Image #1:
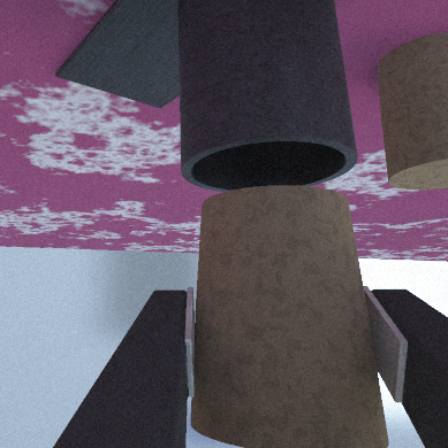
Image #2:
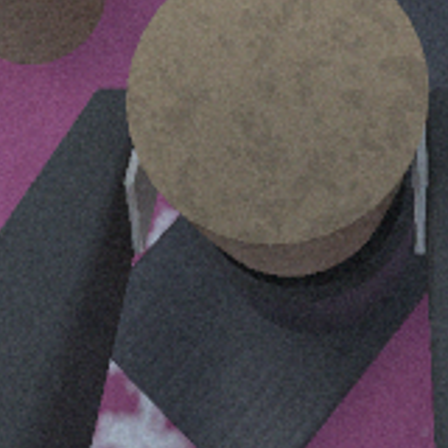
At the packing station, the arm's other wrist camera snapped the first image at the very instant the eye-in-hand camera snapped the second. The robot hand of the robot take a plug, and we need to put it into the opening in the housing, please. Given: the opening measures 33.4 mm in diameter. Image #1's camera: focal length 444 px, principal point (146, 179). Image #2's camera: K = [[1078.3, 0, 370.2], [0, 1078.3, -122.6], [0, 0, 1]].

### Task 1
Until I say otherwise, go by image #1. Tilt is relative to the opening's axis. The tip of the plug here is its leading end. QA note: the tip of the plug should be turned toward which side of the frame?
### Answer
Left

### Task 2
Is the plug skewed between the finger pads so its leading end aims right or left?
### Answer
right

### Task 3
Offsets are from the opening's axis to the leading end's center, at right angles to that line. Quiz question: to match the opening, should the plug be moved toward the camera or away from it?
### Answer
Away from it

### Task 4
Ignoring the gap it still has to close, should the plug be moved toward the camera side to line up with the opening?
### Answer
No

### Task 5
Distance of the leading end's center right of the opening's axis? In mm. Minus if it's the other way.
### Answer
0.8

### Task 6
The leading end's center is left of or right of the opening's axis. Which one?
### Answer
right

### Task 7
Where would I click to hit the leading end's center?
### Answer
(271, 205)

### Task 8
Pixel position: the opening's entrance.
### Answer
(265, 170)

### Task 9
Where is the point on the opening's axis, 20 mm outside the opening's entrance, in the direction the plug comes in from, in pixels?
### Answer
(272, 259)

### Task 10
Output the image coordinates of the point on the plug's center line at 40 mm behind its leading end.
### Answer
(282, 410)

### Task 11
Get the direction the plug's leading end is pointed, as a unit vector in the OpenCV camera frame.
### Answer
[0.03, -0.95, 0.30]

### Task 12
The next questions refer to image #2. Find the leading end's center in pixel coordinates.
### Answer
(293, 170)

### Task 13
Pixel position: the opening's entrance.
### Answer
(301, 175)

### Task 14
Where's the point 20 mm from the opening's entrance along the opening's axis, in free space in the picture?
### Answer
(292, 144)

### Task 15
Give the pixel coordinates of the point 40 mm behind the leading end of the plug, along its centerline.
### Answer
(279, 94)

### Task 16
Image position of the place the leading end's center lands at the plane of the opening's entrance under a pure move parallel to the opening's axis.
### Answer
(296, 182)

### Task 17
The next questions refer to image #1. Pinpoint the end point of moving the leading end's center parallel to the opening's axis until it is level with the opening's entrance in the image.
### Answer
(268, 168)
